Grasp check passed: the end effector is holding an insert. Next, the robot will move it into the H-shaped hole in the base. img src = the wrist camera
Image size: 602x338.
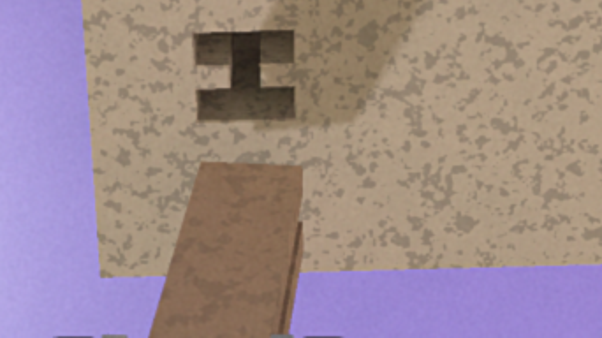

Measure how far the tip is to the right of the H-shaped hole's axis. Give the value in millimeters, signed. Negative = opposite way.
1.4
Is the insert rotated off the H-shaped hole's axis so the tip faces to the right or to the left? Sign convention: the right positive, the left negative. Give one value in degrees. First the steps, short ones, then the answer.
Tip at (252, 206)
10 mm back along its center line: (237, 271)
If it were straight, that would be at (250, 267)
The difference has a component of 12.3 px to the left
At about 11.11 px/mm, that's 12.3 / 11.11 = 1.1 mm
Its rear end leans asin(1.1 / 10) = 6° that way, so its tip points to the right
So: 6
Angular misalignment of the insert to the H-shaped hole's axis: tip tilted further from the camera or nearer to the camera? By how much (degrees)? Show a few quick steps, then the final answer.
Tip at (252, 206)
10 mm back along its center line: (237, 271)
If it were straight, that would be at (250, 267)
The difference has a component of 4.6 px further from the camera
At about 9.5 px/mm, that's 4.6 / 9.5 = 0.5 mm
Its rear end leans asin(0.5 / 10) = 3° that way, so its tip points nearer to the camera
So: Nearer, 3 degrees
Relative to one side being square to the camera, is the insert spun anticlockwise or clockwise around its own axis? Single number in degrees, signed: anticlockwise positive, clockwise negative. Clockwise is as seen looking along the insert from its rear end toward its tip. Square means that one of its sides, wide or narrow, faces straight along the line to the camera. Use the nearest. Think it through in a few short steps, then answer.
Across its tip, its midline runs from (202, 204) to (302, 208)
Square to the camera, that would run from (203, 195) to (301, 218)
So it's rolled about 12° anticlockwise
So: 12
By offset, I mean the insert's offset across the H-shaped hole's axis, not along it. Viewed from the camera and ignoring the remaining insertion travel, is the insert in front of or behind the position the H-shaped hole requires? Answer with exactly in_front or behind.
behind
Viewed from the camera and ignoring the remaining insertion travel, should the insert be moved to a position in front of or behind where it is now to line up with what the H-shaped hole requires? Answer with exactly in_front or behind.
in_front
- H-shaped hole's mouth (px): (245, 77)
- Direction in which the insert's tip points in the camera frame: [0.07, -0.36, 0.93]
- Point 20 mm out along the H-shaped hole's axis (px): (238, 183)
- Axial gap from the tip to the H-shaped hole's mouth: 10.0 mm
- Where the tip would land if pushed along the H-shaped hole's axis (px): (254, 152)
